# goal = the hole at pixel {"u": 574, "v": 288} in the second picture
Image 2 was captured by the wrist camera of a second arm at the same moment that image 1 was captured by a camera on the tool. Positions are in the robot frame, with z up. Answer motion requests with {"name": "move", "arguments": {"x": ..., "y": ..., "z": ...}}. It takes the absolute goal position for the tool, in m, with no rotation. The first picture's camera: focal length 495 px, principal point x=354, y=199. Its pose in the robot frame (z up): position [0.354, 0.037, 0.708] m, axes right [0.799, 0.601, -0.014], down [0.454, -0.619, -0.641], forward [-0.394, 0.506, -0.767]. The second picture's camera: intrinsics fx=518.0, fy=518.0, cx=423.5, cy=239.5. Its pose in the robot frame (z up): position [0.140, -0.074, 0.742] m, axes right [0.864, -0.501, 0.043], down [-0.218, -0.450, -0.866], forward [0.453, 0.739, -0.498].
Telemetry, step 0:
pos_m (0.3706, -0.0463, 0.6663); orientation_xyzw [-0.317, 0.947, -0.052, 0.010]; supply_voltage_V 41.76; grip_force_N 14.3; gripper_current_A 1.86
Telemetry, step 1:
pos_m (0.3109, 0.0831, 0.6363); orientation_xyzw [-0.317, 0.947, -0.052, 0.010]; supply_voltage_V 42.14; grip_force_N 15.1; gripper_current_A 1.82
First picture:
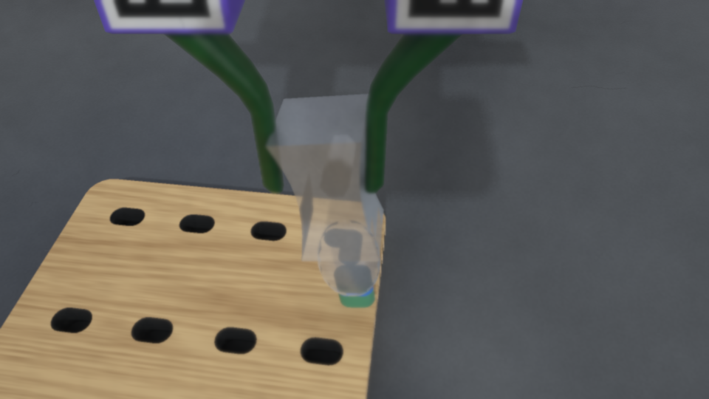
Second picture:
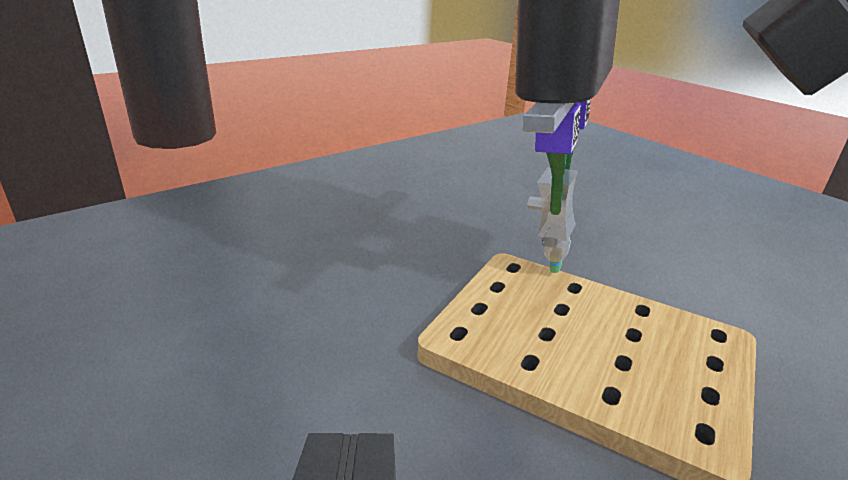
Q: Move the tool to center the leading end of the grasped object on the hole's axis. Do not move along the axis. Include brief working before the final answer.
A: Now at (0.3109, 0.0831, 0.6363)
Move by (0.0001, -0.0145, 0.0000)
x: 0.3109 + 0.0001 = 0.3110
y: 0.0831 - 0.0145 = 0.0686
z: 0.6363 + 0.0000 = 0.6363
Final answer: {"name": "move", "arguments": {"x": 0.3110, "y": 0.0686, "z": 0.6363}}

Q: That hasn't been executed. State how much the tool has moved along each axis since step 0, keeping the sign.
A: (-0.0597, 0.1294, -0.0300)

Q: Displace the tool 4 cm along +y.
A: {"name": "move", "arguments": {"x": 0.3109, "y": 0.1231, "z": 0.6363}}
